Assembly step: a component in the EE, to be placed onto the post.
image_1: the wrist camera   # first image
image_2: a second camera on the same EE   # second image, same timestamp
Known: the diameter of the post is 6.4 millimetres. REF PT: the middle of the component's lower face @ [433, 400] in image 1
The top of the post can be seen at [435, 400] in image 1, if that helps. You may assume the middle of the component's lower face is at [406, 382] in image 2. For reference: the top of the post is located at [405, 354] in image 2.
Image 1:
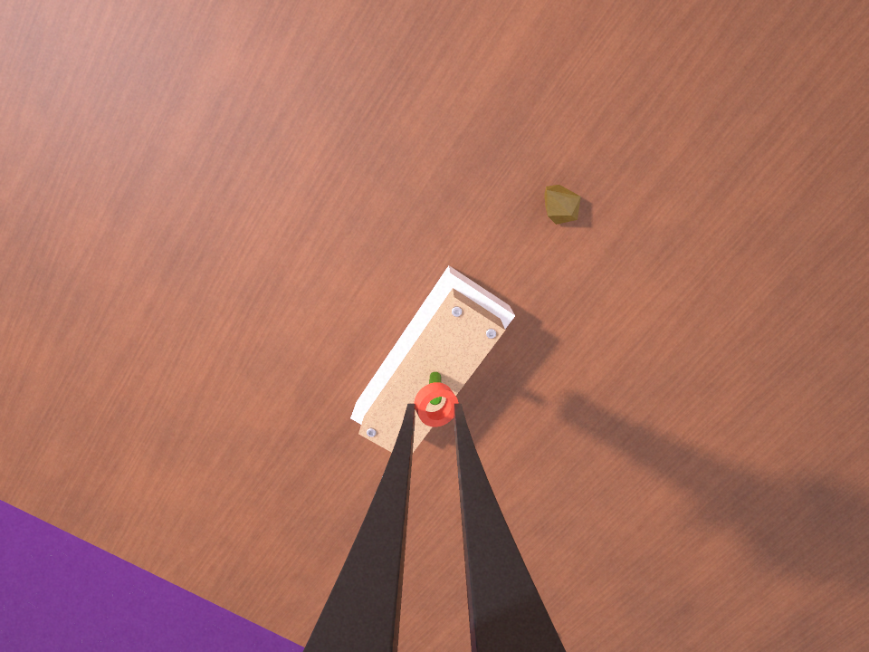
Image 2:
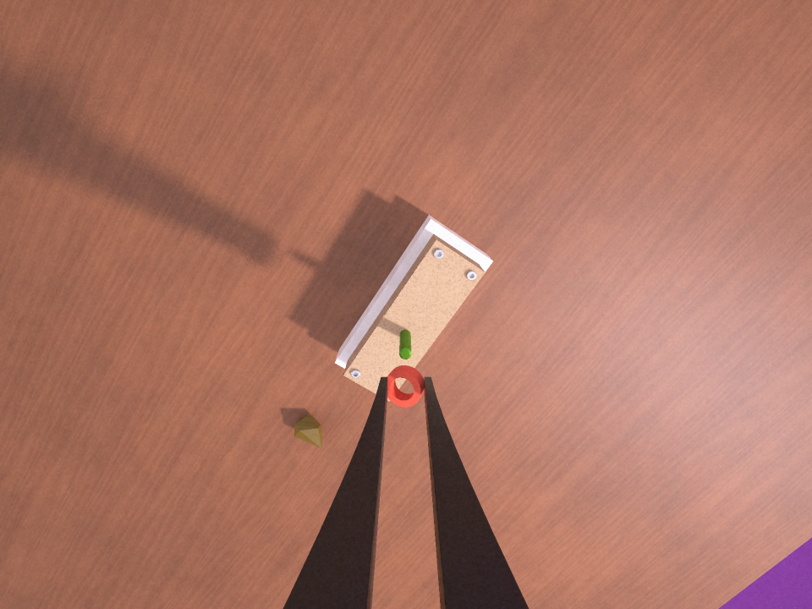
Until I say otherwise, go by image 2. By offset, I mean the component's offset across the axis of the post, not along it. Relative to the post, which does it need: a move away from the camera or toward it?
toward
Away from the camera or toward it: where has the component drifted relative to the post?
Away from it
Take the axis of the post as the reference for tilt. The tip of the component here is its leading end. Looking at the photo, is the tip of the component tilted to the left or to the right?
To the right.
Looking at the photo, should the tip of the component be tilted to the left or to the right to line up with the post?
To the left.
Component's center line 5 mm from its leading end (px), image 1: [437, 406]
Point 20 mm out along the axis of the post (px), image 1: [434, 421]
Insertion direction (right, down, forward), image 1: [0.01, -0.32, 0.95]
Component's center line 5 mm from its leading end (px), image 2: [403, 387]
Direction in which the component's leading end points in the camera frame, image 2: [0.31, -0.26, 0.92]
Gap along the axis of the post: 0.015 m
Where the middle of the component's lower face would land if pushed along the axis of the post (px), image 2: [406, 368]
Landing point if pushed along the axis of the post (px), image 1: [433, 385]
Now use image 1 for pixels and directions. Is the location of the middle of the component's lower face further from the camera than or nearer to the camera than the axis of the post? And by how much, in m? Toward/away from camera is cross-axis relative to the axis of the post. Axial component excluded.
Nearer, 0.008 m
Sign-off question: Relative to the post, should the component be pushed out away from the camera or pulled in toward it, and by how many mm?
Out away from the camera, 8 mm
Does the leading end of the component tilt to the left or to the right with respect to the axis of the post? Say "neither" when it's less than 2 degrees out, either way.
Left
